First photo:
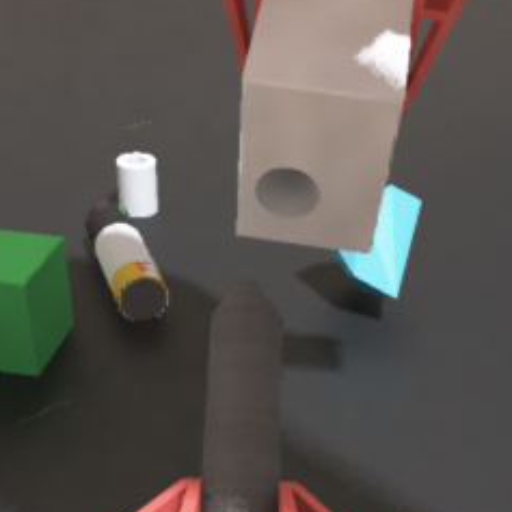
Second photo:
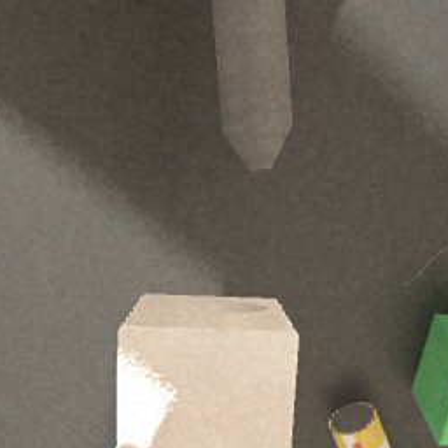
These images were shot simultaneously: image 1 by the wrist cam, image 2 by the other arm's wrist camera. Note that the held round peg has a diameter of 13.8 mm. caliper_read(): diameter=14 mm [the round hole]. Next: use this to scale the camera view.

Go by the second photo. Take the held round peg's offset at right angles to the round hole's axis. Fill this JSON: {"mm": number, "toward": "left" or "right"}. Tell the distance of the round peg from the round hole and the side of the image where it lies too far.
{"mm": 4, "toward": "right"}
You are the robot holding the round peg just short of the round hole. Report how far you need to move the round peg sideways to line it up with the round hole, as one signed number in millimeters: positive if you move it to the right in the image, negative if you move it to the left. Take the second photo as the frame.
-4 mm
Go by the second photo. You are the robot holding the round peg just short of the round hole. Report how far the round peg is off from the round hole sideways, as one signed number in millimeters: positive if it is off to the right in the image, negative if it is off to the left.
+4 mm
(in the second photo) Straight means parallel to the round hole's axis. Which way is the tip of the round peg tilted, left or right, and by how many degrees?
Right, 7 degrees
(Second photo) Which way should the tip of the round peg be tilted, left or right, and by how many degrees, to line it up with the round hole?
Left, 7 degrees
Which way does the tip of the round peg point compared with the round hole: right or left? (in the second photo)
Right
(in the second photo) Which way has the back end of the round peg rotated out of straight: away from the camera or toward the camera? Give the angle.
Away from the camera, 9°
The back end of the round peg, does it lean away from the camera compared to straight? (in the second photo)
Yes
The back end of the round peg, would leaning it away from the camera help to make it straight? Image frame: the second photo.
No
